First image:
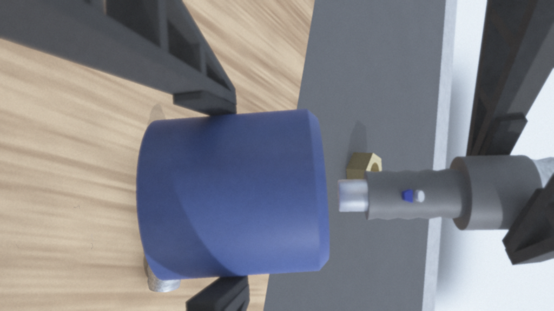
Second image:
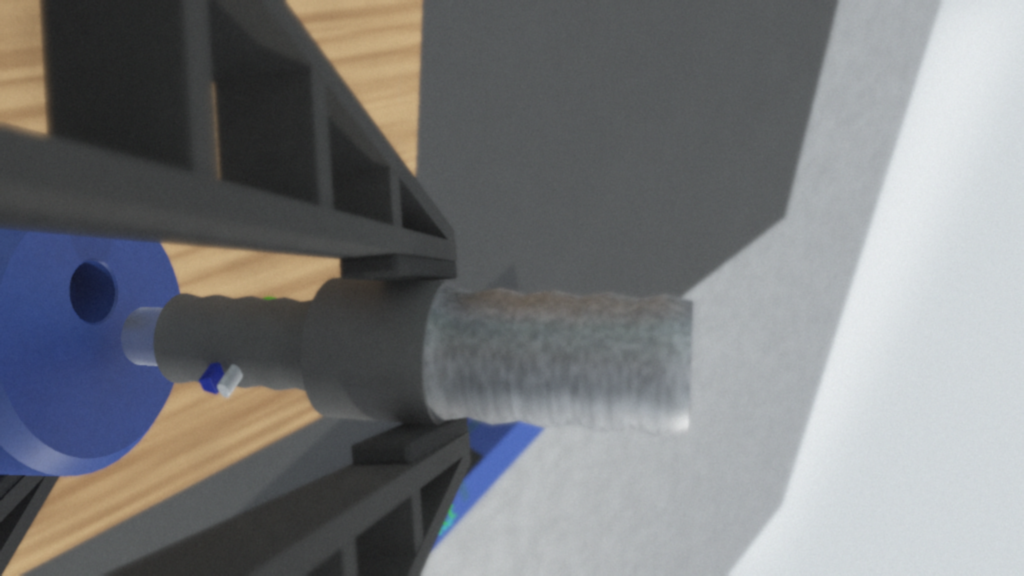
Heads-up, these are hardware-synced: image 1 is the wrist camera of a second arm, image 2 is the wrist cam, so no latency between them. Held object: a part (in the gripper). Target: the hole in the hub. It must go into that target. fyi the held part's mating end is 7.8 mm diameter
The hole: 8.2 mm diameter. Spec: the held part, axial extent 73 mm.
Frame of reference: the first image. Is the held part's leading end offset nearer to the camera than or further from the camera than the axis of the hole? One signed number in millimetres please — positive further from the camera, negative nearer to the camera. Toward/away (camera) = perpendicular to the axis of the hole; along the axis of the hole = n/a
-0.6
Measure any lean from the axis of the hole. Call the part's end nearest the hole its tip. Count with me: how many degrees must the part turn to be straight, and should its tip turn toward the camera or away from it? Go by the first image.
2 degrees, toward the camera.
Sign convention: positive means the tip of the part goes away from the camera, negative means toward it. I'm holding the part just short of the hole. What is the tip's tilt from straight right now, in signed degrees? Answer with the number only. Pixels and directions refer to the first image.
2
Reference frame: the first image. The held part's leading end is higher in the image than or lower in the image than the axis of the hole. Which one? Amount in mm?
lower, 7.0 mm
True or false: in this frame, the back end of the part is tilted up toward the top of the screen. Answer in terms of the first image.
False
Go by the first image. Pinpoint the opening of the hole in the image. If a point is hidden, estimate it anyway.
(319, 168)
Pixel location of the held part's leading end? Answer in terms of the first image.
(338, 195)
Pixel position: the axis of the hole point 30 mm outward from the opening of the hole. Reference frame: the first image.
(442, 159)
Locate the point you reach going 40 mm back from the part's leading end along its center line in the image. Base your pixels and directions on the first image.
(508, 192)
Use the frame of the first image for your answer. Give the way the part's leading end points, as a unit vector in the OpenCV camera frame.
[-1.00, 0.03, 0.08]
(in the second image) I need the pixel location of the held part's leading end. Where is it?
(140, 335)
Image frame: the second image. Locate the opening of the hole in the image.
(94, 291)
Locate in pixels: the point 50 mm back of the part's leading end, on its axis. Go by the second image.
(498, 355)
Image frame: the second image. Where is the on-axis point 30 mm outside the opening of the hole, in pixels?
(302, 285)
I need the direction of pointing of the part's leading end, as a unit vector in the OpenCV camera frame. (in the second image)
[-0.97, -0.03, 0.24]
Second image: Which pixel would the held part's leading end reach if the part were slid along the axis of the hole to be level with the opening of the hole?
(115, 336)
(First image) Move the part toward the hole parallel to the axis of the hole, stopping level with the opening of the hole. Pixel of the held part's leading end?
(322, 196)
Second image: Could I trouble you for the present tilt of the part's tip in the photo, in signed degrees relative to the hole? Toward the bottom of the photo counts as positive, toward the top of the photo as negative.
-4°
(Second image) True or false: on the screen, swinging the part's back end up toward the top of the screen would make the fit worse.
False
